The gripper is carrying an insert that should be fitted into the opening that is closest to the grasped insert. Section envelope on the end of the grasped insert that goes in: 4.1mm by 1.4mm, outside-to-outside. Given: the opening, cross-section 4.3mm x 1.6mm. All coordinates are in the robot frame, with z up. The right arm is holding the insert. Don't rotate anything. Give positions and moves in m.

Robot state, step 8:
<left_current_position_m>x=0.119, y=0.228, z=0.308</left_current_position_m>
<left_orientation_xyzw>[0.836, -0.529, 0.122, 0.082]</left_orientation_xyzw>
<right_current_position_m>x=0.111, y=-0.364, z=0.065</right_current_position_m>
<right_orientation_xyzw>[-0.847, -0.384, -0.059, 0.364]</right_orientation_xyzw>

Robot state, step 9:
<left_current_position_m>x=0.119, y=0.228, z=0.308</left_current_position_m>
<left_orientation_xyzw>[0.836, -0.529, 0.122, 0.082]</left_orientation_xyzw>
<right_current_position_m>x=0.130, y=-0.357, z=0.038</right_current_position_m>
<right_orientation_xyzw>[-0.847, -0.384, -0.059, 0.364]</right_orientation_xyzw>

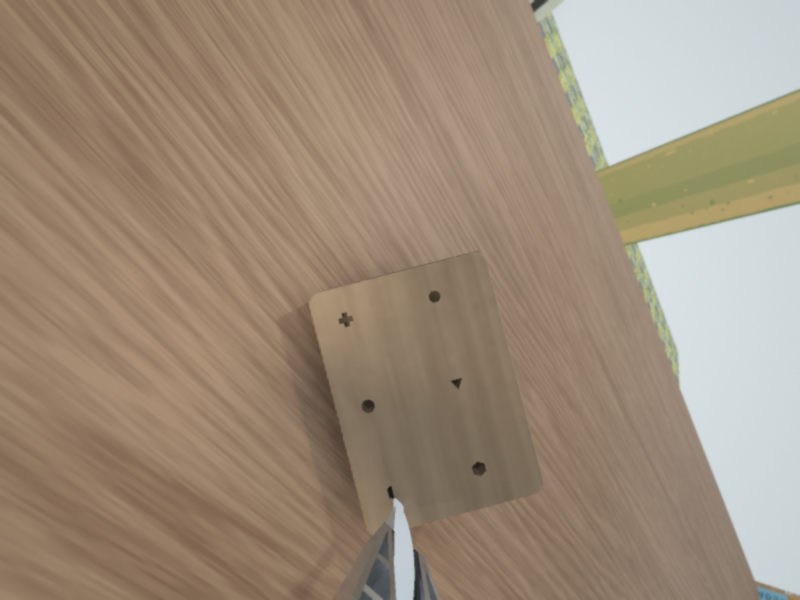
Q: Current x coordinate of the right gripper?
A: 0.130 m
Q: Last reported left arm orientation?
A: [0.836, -0.529, 0.122, 0.082]
